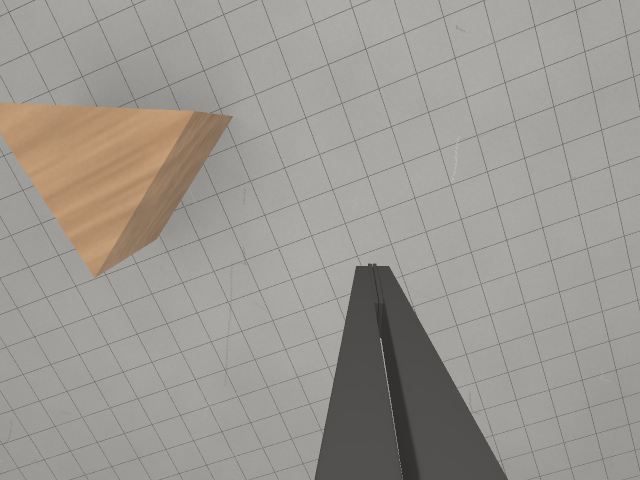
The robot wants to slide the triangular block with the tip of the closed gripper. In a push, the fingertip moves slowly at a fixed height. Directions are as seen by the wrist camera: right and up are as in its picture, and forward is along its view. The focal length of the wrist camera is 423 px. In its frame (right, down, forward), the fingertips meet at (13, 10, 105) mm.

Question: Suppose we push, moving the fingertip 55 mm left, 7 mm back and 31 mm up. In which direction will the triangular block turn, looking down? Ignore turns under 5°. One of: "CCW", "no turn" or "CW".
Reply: CCW

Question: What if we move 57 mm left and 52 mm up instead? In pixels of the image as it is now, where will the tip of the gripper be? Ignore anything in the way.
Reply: (139, 70)
